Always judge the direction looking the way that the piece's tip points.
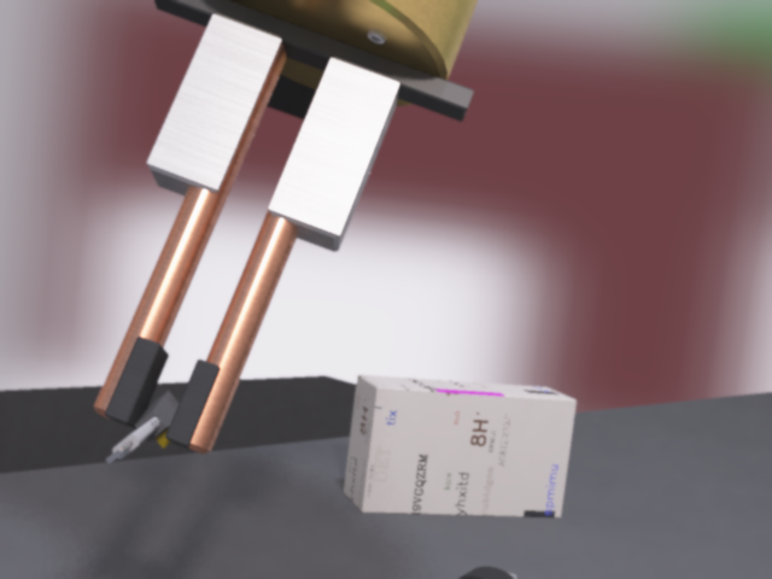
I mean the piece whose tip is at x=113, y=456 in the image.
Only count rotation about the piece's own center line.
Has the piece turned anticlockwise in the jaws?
yes
